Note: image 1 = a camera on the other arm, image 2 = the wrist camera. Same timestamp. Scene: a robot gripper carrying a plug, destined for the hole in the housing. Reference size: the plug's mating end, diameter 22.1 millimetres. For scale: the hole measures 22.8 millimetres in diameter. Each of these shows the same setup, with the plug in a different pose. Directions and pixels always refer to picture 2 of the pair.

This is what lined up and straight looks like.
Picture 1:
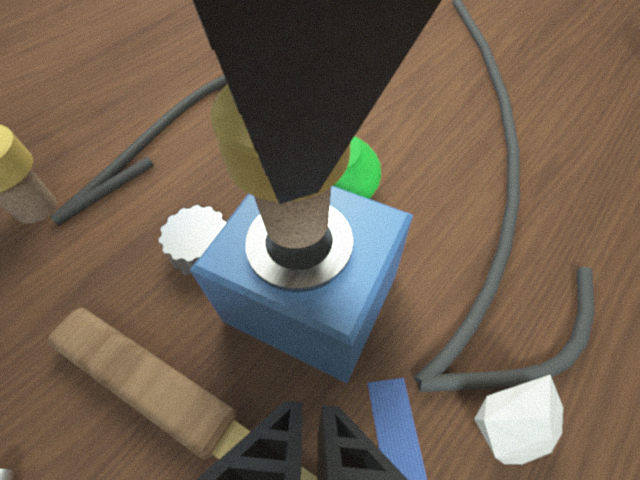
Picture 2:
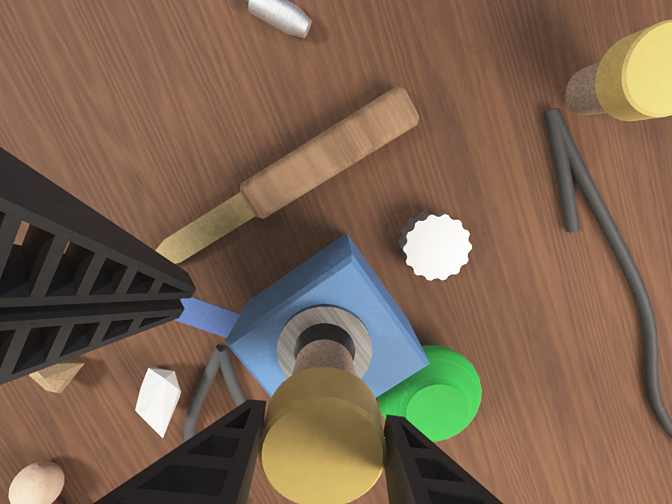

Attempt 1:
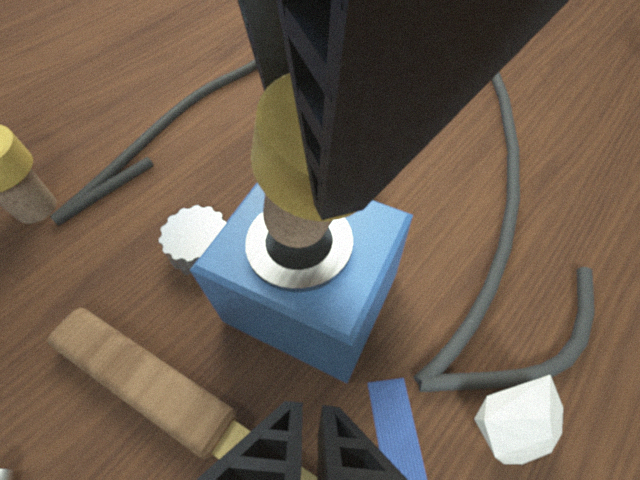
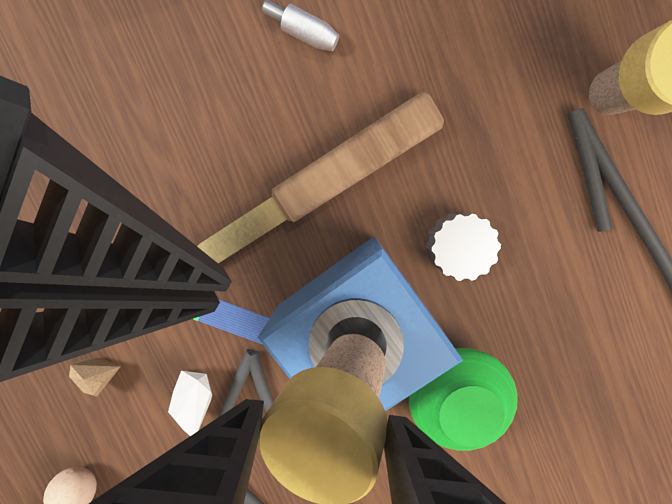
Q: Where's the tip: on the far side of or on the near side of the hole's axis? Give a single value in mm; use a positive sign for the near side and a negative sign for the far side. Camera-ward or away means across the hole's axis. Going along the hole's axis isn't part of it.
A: 0.1
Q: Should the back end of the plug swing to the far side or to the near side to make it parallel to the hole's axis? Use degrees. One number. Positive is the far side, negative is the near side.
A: -9
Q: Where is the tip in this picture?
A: (356, 360)
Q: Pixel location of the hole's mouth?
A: (356, 346)
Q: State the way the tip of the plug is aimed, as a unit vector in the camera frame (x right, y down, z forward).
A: [0.29, -0.29, 0.91]
